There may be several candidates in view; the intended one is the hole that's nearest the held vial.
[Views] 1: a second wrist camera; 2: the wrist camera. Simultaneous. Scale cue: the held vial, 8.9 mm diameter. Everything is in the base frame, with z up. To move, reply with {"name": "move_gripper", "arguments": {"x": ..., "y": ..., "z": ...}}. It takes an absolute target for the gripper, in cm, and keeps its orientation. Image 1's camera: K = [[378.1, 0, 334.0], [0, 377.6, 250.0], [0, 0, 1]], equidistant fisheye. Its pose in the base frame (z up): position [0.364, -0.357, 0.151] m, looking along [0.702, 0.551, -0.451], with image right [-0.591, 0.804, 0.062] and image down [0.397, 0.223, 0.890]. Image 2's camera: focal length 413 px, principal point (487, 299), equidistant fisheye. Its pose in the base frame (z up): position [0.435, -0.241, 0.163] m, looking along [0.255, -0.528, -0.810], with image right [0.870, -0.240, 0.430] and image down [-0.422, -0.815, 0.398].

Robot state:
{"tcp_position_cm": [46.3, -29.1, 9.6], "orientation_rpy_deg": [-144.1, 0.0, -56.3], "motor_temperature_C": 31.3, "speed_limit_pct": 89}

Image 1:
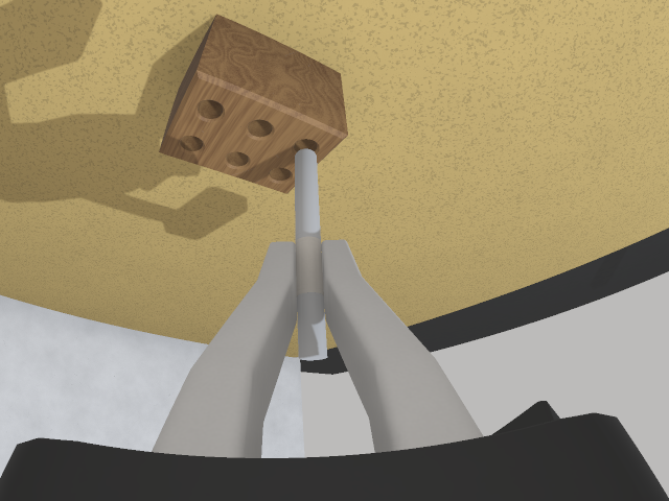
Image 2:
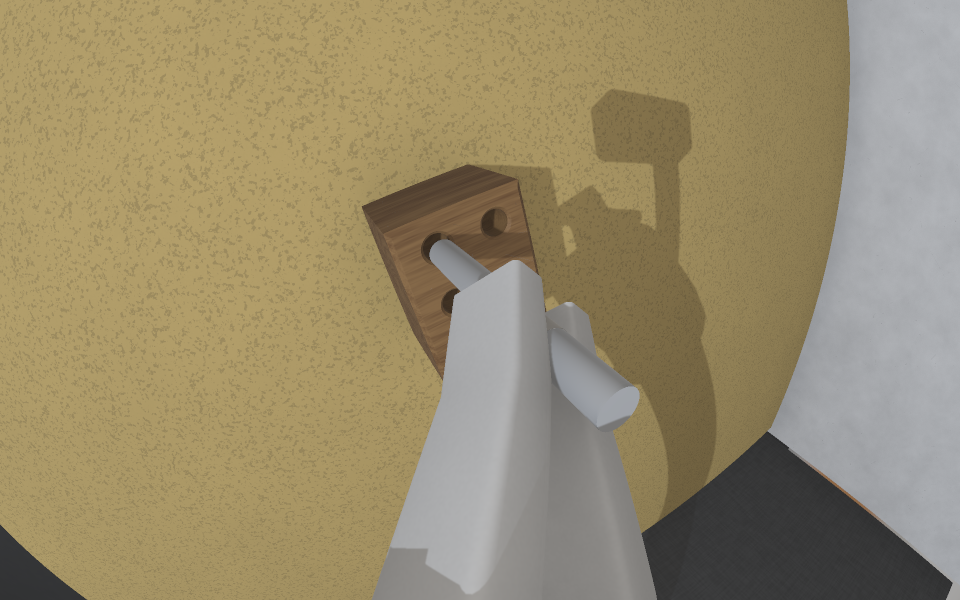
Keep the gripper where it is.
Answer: {"name": "move_gripper", "arguments": {"x": 46.3, "y": -29.1, "z": 9.6}}
